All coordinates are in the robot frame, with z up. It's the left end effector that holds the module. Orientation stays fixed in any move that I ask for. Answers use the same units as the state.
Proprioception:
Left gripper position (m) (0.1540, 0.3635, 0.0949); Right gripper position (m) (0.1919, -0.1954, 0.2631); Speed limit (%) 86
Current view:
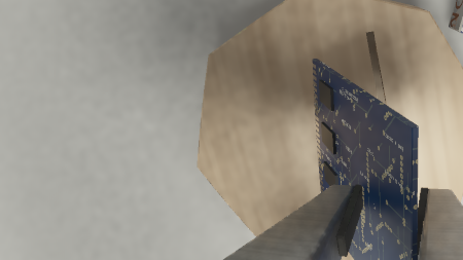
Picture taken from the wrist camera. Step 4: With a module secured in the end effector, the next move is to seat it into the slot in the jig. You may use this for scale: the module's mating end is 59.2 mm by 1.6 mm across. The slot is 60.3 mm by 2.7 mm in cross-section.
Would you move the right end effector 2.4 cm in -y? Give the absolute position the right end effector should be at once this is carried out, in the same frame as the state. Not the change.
(0.1919, -0.2194, 0.2631)

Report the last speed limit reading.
86%
